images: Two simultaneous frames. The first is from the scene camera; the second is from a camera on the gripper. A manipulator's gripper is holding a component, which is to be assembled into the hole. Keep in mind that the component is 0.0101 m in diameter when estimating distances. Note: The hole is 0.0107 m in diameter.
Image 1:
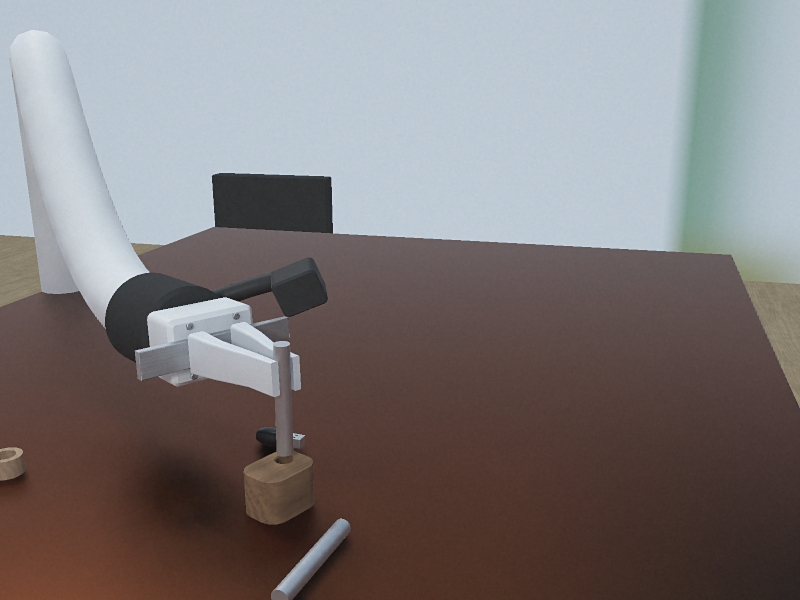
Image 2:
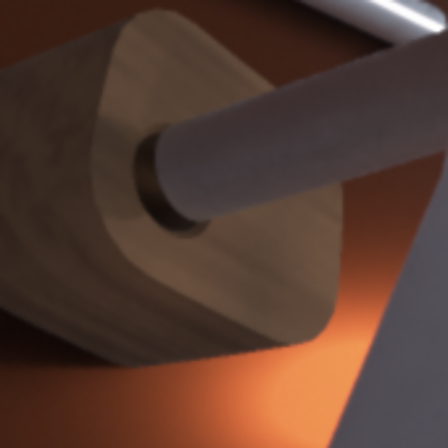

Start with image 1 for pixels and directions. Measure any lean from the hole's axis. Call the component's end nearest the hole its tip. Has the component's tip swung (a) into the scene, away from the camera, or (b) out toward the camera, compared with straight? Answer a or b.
a
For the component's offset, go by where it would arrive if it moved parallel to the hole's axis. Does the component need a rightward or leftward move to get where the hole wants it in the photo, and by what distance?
Leftward, 1 mm
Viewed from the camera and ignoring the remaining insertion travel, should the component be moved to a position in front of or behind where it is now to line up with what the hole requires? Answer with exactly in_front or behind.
in_front
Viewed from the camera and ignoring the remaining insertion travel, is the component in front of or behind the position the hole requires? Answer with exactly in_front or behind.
behind
